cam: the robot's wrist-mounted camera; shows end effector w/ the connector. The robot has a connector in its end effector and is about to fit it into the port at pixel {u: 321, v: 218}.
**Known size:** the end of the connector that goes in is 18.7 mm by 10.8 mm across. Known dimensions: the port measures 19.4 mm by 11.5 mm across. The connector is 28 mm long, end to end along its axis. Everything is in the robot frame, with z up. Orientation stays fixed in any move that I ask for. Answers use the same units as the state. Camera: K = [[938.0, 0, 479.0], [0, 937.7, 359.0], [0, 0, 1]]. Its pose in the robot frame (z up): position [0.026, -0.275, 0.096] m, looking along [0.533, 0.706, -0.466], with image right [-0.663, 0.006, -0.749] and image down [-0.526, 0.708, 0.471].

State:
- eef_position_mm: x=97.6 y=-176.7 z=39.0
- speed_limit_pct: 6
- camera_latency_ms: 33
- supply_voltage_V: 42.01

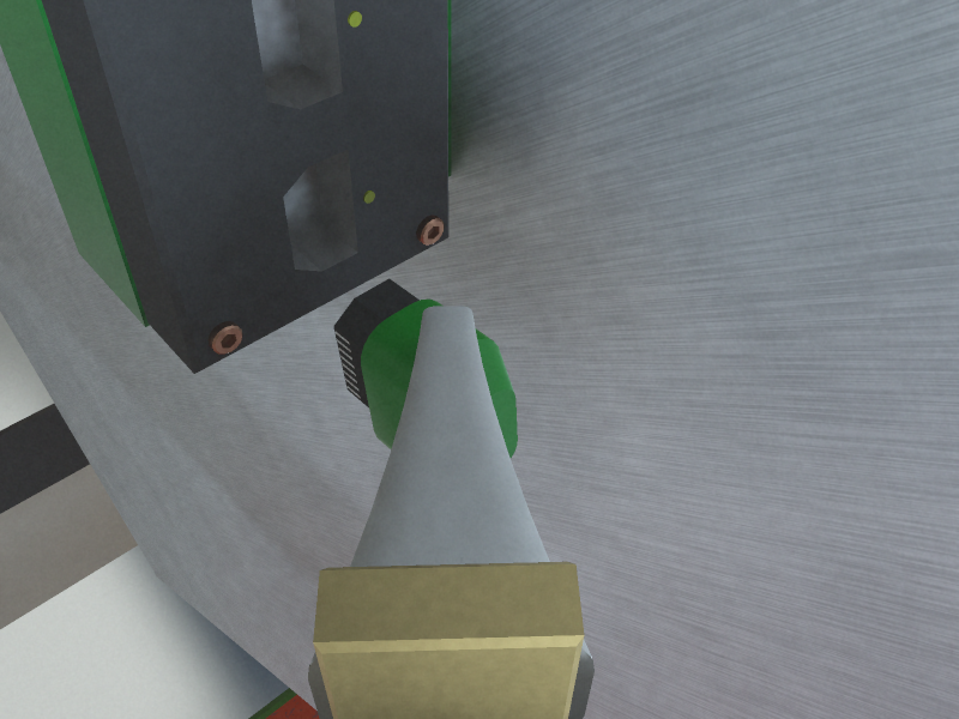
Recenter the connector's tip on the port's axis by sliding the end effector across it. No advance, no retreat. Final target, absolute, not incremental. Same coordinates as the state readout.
x=97.0 y=-192.5 z=37.4
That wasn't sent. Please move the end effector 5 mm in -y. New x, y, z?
x=97.6 y=-181.7 z=39.0
